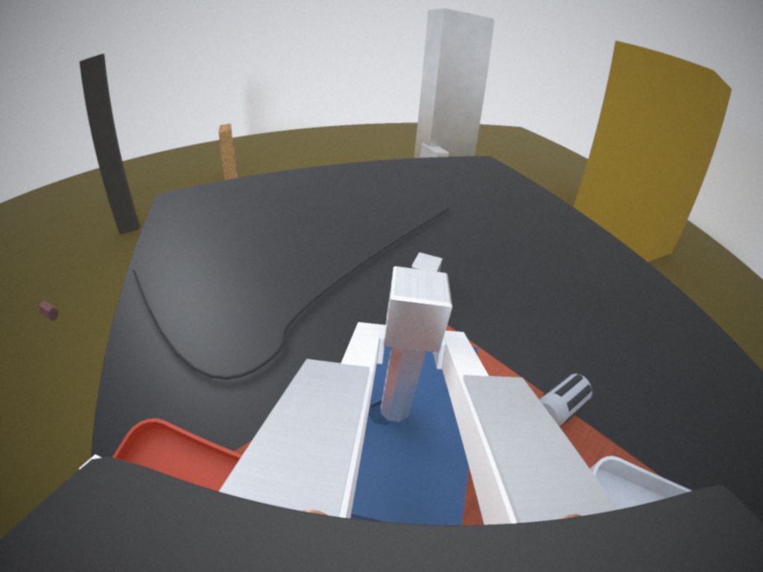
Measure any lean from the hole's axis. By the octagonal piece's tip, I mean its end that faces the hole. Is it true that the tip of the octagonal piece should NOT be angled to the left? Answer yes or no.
yes
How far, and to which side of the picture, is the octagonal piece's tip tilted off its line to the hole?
2° to the left
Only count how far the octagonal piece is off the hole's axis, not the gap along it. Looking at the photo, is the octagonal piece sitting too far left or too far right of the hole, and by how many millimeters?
Too far right, 6.5 mm
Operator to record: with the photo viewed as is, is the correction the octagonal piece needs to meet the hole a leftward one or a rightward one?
Leftward
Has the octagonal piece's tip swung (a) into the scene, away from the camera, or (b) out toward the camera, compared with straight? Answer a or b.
b
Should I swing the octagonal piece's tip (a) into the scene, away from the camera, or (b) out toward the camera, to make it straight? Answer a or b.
a
